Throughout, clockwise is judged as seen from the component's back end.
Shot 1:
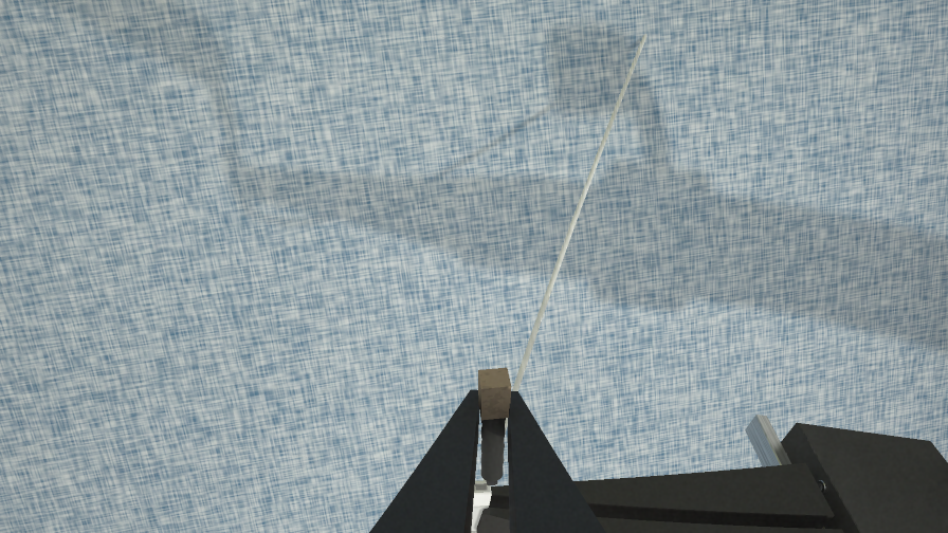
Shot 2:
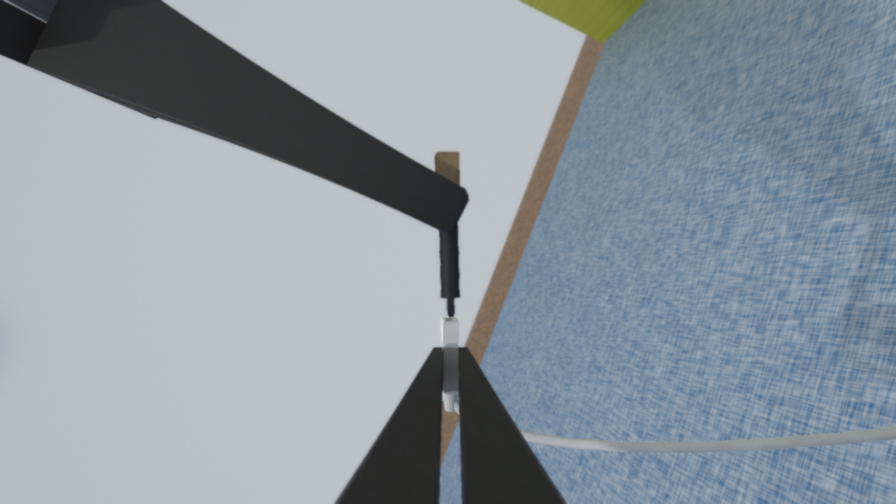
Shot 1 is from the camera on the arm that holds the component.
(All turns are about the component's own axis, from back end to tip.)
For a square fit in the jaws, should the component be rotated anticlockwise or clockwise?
Clockwise
